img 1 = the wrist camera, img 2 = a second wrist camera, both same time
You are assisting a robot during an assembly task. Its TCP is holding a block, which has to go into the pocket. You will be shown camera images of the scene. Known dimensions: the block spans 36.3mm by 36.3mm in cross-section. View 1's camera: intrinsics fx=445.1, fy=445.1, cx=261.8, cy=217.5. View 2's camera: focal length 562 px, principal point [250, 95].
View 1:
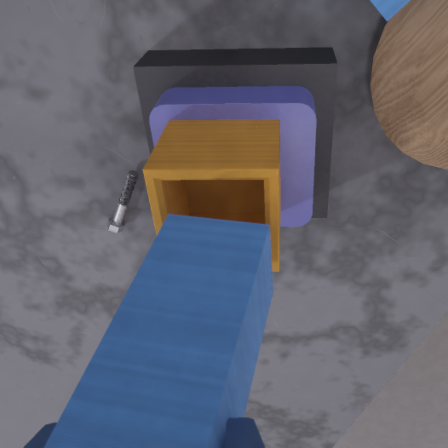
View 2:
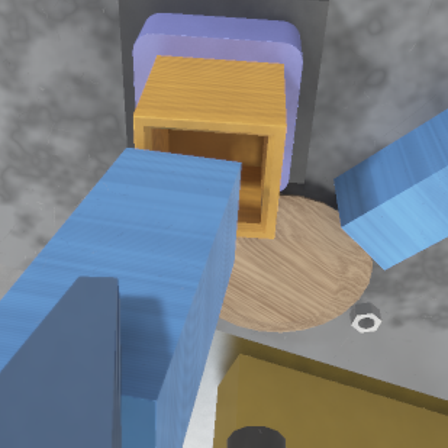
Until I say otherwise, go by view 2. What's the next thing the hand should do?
Tilt the block's back end 8° right and 9° away from the camera, pivoting on its tip. Move the block 7.0 mm right and 4.2 mm towards the camera. Then push it straight in.
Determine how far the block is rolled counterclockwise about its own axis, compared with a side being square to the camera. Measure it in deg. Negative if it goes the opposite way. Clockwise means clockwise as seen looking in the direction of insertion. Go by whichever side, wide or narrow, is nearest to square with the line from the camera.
21
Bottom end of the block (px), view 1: [223, 254]
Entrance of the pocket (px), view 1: [216, 224]
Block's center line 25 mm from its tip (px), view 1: [203, 310]
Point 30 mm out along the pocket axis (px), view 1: [204, 280]
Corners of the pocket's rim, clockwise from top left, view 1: [159, 182], [263, 182], [266, 262], [174, 261]
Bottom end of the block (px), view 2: [181, 205]
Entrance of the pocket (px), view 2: [208, 182]
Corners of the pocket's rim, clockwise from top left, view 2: [150, 131], [268, 139], [260, 227], [153, 220]
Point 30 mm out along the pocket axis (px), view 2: [197, 249]
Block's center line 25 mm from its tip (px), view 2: [158, 252]
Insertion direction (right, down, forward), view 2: [0.03, -0.50, 0.87]
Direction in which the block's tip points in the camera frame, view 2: [0.15, -0.34, 0.93]
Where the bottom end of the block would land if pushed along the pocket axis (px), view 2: [185, 188]
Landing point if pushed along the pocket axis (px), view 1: [226, 240]
